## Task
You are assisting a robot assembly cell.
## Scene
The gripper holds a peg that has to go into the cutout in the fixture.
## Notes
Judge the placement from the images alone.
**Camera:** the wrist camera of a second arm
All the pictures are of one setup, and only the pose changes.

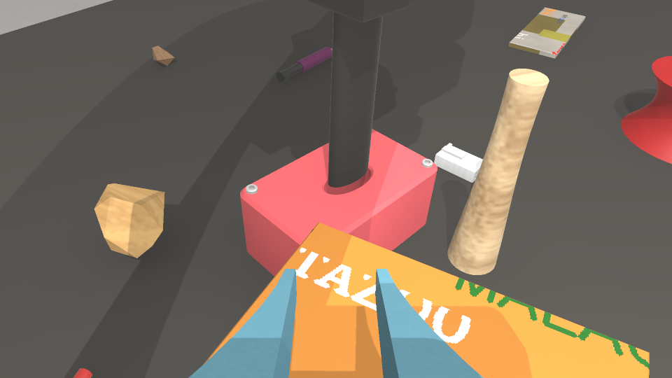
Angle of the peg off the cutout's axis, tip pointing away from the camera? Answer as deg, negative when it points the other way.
0.0

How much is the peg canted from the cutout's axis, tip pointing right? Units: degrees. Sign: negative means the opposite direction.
0.0

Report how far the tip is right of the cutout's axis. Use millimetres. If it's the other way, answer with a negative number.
0.0

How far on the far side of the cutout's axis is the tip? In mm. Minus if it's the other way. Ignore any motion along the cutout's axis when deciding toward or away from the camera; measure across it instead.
0.0

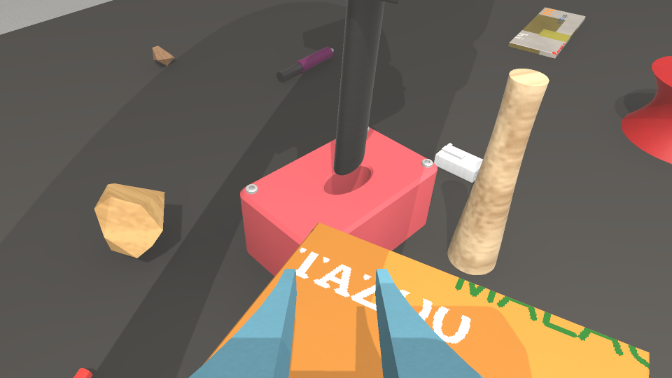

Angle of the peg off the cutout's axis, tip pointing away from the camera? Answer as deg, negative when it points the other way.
1.7

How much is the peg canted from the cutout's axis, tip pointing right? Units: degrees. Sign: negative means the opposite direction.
-1.9

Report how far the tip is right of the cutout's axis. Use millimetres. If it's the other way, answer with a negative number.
0.0

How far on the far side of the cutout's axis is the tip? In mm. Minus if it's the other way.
2.3

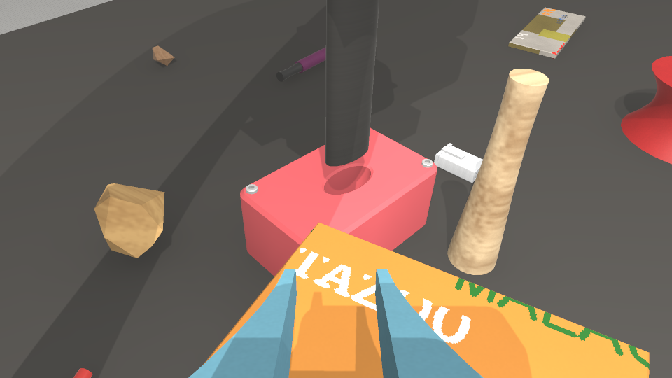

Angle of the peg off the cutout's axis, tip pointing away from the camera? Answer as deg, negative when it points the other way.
-0.3

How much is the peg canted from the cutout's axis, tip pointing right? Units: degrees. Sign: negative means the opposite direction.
1.0

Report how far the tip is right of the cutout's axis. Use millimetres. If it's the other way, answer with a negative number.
-1.0

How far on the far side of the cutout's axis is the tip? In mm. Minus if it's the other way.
0.2

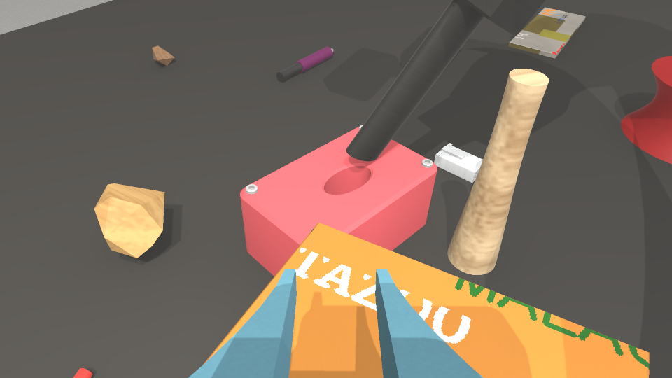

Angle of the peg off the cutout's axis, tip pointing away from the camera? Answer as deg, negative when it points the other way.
-9.8

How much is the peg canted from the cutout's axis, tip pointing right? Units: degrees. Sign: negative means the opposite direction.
-29.3

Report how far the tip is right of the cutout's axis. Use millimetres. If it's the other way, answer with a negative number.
5.6

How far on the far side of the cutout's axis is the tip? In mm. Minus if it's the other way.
12.5

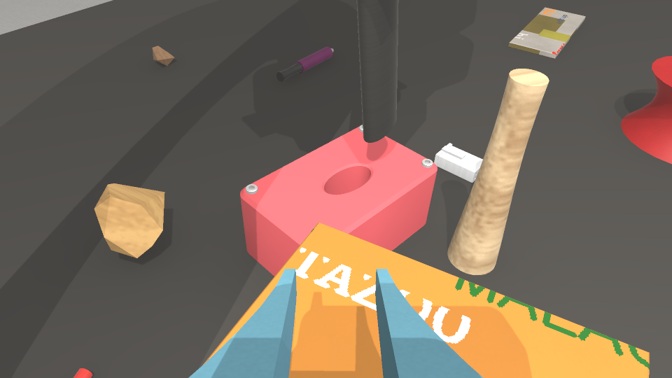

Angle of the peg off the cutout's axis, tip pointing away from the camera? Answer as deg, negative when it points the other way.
7.1

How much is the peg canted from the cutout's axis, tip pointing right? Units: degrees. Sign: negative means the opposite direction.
5.8

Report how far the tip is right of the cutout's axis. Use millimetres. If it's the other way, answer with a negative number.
12.4

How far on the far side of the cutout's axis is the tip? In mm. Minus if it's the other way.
12.1

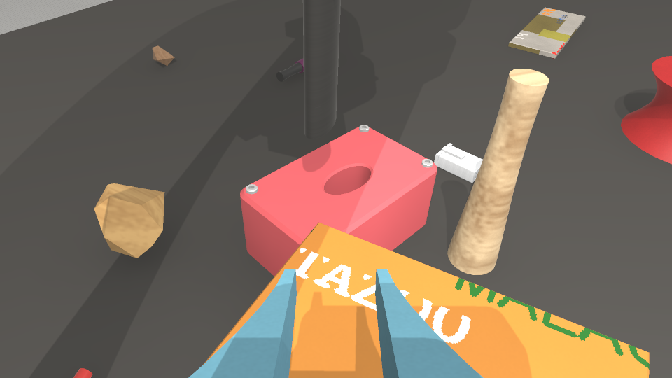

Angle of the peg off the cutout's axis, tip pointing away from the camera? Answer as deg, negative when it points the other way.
1.0

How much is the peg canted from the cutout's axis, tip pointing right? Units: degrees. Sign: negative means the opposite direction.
0.0

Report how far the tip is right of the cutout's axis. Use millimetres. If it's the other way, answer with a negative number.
-13.0

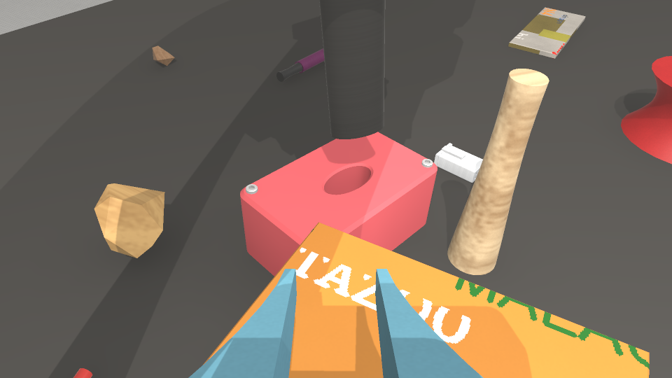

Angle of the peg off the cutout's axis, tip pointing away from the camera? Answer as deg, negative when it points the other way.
5.2

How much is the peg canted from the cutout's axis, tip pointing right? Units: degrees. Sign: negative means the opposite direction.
5.2

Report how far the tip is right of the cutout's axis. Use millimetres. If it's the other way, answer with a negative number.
2.7

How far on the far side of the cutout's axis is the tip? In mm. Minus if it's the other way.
5.2

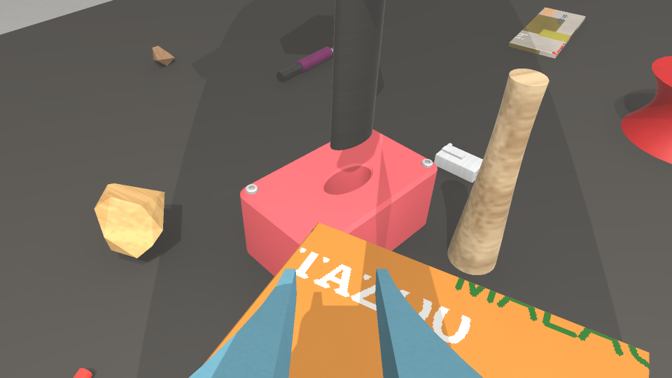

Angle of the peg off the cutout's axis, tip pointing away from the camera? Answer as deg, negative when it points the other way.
0.0

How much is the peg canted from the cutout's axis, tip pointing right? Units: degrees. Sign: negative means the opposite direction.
0.0

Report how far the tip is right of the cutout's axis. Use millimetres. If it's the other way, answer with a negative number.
0.4

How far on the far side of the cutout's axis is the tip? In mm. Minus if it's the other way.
1.4
